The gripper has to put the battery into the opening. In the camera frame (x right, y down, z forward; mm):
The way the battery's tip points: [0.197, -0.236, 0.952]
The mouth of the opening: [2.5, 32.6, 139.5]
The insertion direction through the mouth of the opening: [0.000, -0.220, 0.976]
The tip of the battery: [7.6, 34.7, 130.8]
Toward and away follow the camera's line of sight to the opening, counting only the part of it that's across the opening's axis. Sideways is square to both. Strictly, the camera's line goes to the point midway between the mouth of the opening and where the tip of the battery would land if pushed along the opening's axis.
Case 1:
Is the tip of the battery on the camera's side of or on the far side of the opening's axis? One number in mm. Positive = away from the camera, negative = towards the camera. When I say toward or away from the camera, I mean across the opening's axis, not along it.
0.6

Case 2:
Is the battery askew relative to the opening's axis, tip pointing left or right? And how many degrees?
11.4° right

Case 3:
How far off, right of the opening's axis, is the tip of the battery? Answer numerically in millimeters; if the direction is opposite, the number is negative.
5.1
